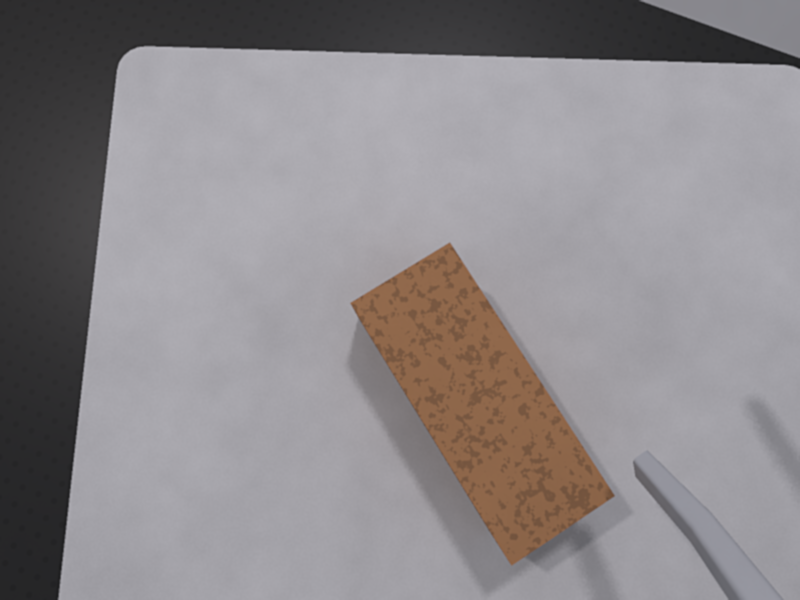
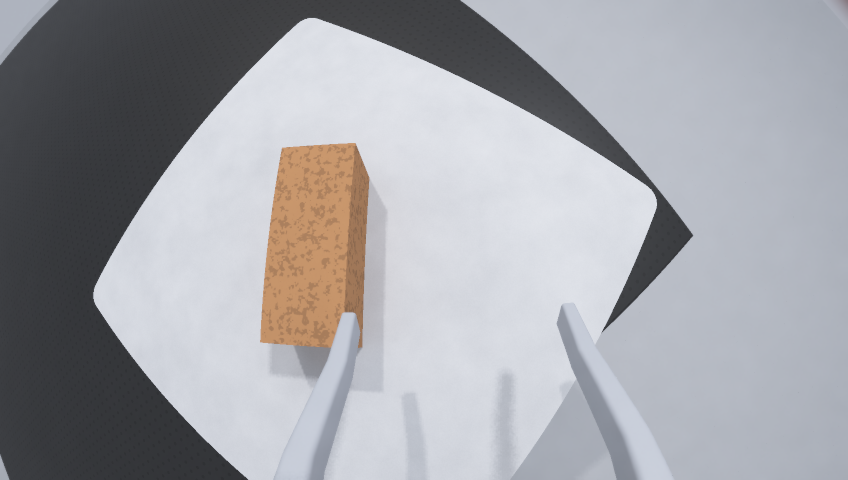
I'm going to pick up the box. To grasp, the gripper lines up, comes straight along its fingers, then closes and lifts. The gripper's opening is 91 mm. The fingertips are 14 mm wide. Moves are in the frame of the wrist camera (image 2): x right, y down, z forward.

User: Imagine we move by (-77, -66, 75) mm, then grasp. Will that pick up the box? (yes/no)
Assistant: yes

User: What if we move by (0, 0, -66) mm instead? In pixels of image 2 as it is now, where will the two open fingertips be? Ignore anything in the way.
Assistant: (318, 374) and (632, 355)

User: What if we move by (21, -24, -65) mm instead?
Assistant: (390, 292) and (688, 273)

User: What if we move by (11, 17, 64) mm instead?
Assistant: (394, 328) and (539, 321)

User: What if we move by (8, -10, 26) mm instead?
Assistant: (382, 293) and (557, 285)

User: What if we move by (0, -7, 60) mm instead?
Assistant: (375, 289) and (525, 283)

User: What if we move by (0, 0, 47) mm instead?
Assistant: (372, 305) and (530, 299)

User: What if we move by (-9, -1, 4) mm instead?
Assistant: (341, 318) and (538, 310)

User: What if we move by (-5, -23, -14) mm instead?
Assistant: (340, 275) and (561, 266)
